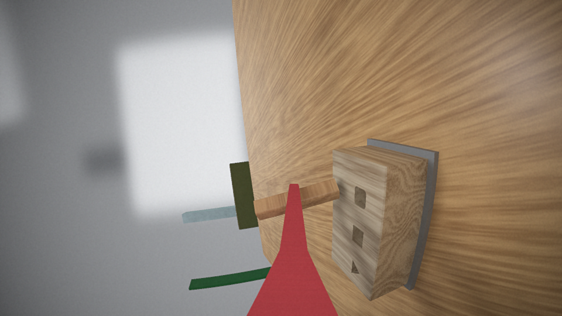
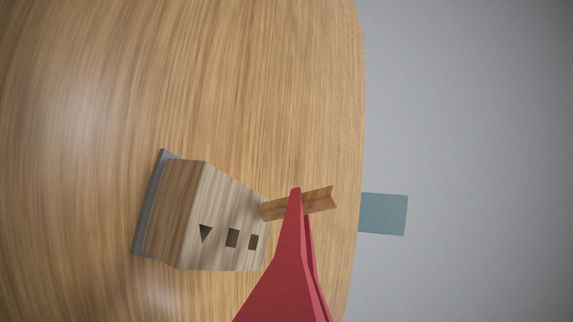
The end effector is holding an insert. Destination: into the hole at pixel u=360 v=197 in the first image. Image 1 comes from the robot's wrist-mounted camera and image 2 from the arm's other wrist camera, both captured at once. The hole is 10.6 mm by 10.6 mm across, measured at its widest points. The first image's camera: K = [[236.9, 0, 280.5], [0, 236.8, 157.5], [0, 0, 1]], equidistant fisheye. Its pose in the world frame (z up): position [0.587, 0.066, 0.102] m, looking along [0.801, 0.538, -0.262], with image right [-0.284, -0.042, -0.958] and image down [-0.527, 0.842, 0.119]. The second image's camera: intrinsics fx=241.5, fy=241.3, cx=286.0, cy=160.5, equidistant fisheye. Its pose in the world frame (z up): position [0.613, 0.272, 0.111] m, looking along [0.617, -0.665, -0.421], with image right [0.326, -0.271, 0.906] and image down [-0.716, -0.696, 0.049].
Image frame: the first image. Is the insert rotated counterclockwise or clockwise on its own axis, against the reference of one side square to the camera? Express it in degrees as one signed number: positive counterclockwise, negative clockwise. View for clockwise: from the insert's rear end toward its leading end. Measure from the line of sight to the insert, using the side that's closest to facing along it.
29
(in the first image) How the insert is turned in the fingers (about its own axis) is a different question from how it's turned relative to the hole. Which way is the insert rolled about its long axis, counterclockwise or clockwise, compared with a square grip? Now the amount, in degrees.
Clockwise, 11°
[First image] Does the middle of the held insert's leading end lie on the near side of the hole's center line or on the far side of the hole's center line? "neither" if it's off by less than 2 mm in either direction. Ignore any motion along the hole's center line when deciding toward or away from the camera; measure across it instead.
Far side
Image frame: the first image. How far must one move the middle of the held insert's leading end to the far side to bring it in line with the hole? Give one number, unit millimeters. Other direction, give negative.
-18.8
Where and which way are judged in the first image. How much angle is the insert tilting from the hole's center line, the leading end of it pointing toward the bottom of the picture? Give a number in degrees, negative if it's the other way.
-5
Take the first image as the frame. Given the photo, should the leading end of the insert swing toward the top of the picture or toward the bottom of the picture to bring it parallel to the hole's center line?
Down
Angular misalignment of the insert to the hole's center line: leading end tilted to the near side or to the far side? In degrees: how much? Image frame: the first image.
Near side, 19°
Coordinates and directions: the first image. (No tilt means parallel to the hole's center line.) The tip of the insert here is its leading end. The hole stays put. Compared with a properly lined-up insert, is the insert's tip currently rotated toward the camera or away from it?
The tip is rotated 19° toward the camera.
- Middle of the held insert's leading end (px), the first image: (336, 188)
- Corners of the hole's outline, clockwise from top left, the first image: (354, 185), (366, 191), (365, 210), (354, 203)
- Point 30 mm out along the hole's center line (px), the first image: (307, 209)
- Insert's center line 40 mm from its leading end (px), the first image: (271, 206)
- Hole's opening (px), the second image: (253, 242)
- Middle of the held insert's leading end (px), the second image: (263, 212)
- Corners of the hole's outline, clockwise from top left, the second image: (251, 233), (259, 235), (255, 250), (247, 249)
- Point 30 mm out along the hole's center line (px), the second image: (297, 252)
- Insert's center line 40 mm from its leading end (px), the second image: (320, 199)
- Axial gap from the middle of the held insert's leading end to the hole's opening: 2.7 mm
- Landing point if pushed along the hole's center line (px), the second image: (260, 211)
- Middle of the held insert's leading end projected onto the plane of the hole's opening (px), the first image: (340, 187)
